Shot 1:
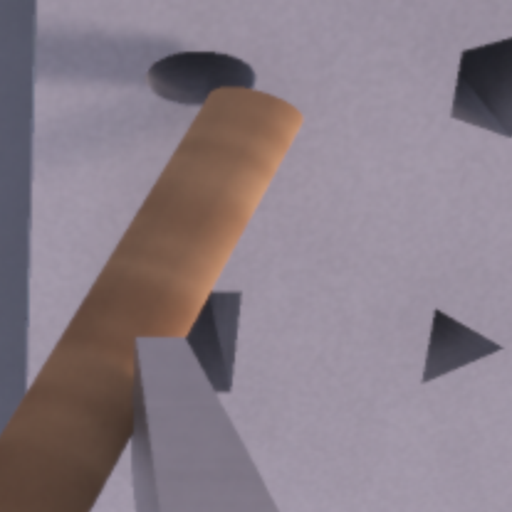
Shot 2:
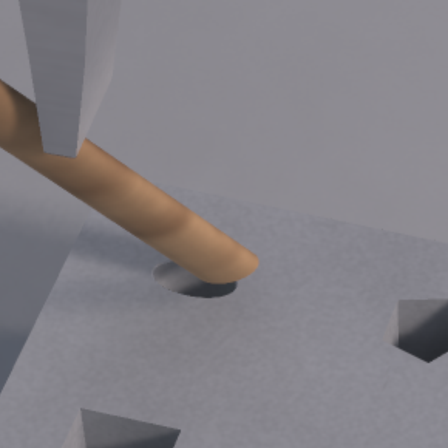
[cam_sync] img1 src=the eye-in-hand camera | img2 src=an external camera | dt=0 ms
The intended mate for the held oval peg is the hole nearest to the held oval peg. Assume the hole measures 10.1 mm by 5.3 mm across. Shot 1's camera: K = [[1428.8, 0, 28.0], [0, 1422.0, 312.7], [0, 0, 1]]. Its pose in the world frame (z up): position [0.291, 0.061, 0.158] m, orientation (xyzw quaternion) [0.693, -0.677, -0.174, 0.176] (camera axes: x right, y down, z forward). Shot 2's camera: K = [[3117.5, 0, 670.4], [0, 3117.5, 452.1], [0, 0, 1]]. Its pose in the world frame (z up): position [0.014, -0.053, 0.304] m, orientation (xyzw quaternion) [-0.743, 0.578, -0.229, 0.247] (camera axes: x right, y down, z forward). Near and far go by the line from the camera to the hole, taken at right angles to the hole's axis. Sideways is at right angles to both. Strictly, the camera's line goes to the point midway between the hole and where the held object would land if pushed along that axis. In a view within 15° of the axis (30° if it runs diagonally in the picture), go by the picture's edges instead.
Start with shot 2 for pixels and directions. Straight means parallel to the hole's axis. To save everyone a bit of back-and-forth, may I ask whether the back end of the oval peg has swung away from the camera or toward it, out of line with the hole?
Toward
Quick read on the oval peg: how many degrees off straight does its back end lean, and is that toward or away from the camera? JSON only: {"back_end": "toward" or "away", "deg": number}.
{"back_end": "toward", "deg": 12}
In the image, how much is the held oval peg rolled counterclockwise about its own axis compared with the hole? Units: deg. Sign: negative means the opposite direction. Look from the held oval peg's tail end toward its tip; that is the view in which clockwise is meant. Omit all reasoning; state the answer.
2
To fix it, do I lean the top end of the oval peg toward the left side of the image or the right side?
Right side
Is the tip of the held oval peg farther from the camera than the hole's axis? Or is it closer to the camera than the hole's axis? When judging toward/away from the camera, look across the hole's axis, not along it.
closer
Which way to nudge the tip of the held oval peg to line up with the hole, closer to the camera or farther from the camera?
farther
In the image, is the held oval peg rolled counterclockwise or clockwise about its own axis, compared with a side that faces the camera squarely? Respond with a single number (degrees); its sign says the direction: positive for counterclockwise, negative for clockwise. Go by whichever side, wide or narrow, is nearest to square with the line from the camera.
31
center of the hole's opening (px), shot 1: [200, 79]
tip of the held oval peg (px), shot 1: [258, 104]
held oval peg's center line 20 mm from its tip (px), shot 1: [171, 253]
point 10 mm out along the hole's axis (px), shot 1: [212, 117]
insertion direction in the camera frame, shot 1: [0.00, -0.48, 0.88]
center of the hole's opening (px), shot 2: [194, 278]
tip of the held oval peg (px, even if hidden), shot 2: [230, 268]
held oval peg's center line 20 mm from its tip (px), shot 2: [125, 198]
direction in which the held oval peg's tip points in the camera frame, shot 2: [0.46, 0.34, 0.82]
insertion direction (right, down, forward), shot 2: [-0.05, 0.63, 0.77]
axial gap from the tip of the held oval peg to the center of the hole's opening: 4 mm
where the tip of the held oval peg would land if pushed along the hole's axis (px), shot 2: [231, 292]
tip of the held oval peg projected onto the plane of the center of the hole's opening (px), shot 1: [251, 88]
